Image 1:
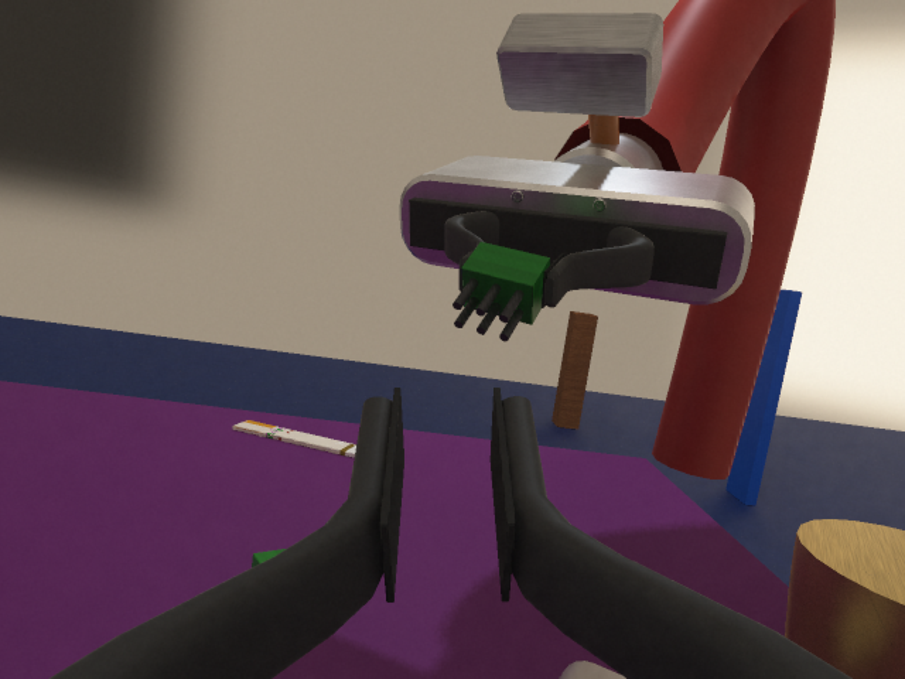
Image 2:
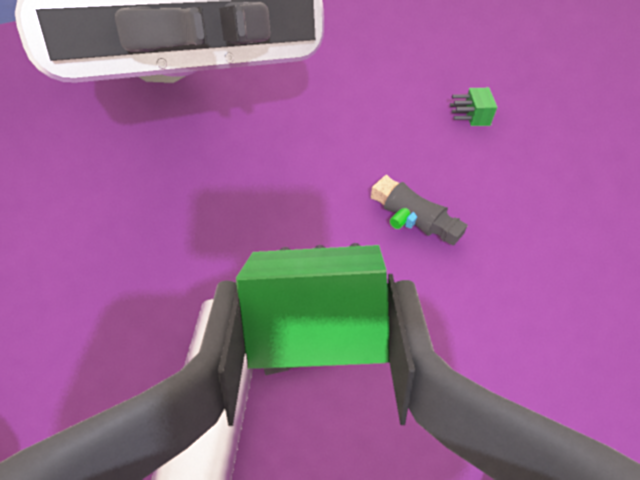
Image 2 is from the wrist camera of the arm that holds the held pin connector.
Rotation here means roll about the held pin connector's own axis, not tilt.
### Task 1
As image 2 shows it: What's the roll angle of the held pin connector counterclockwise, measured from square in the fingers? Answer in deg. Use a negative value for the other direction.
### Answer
+4.0
